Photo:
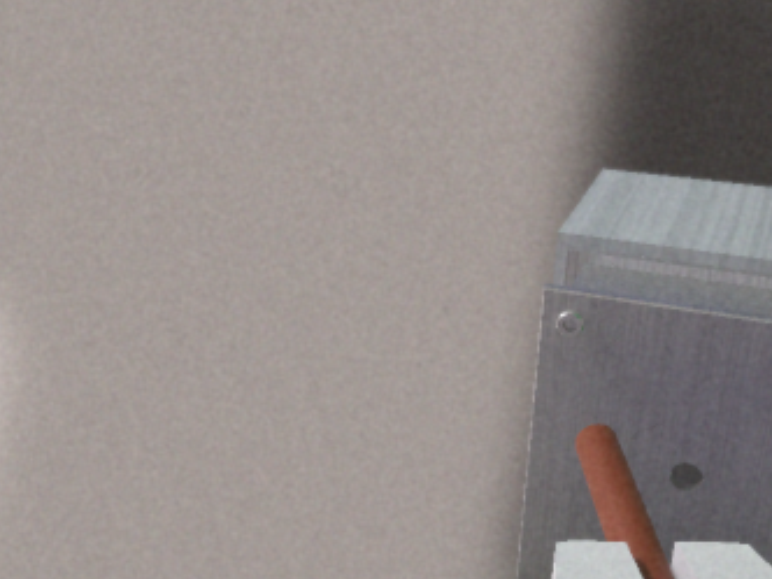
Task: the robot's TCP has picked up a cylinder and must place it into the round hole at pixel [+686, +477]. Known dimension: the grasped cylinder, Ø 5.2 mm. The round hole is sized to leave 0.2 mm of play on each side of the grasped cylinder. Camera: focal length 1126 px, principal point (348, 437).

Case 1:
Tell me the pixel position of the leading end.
(596, 442)

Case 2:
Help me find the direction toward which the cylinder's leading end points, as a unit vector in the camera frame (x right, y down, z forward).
[0.01, -0.49, 0.87]

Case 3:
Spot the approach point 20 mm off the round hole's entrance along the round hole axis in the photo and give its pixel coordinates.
(669, 538)

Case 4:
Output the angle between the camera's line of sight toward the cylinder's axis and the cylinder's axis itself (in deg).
31

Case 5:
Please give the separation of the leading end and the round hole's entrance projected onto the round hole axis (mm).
55.2

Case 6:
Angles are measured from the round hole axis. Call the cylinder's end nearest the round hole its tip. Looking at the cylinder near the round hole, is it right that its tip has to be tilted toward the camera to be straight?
Yes

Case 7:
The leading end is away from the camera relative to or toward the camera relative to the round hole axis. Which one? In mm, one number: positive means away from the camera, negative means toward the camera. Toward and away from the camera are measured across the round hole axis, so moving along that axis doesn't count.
-33.5

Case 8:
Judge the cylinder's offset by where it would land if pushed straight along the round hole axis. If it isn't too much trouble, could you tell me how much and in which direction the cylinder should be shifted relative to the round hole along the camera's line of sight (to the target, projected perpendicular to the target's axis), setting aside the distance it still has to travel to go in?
33.5 mm away from the camera

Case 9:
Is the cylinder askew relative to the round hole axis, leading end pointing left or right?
Left

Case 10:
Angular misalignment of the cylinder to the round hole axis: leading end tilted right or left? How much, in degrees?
21 degrees left

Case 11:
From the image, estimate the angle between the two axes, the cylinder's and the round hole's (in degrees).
21
